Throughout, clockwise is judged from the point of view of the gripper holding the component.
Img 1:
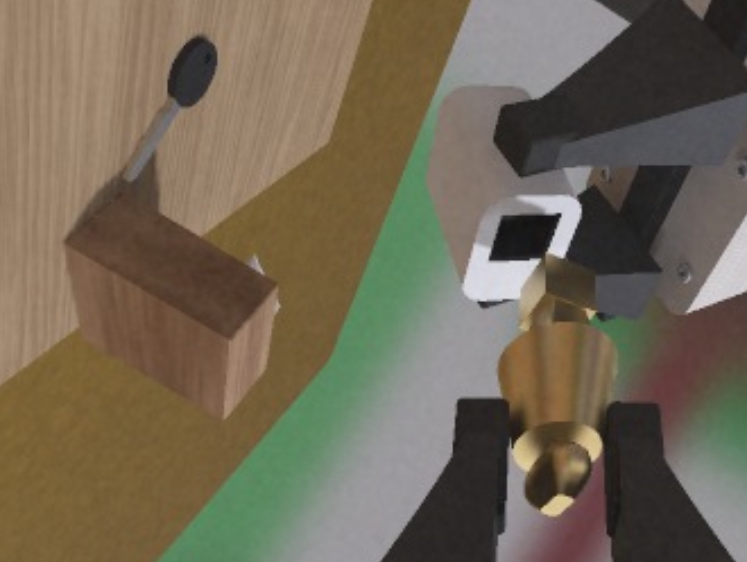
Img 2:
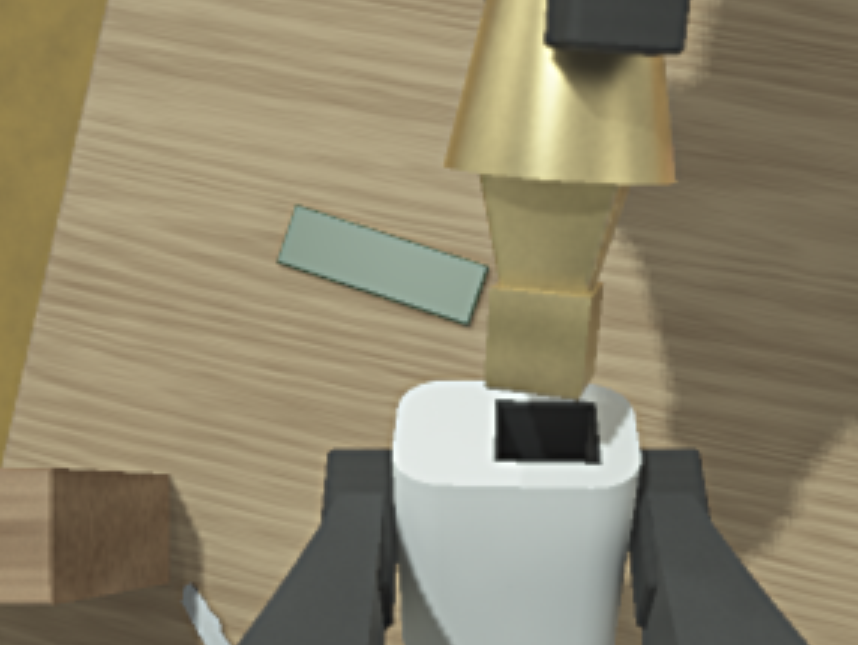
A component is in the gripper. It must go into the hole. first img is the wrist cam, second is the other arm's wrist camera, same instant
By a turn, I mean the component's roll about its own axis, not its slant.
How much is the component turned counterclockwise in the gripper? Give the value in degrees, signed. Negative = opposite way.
-26
